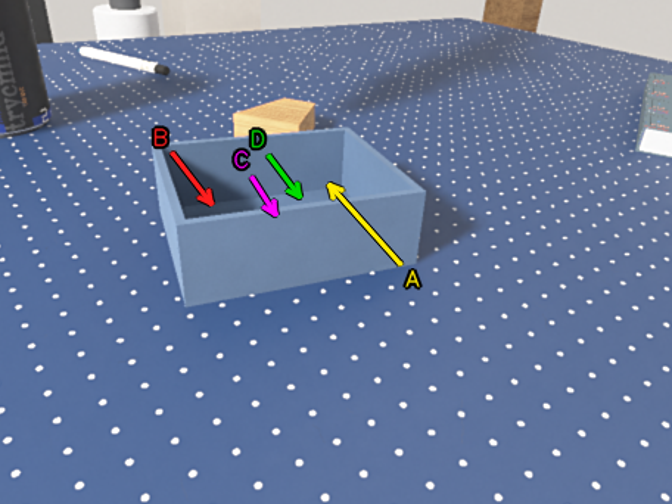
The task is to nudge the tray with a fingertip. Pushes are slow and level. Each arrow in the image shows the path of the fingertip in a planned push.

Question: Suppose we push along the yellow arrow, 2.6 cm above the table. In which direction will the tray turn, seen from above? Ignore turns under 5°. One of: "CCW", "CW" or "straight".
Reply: CCW
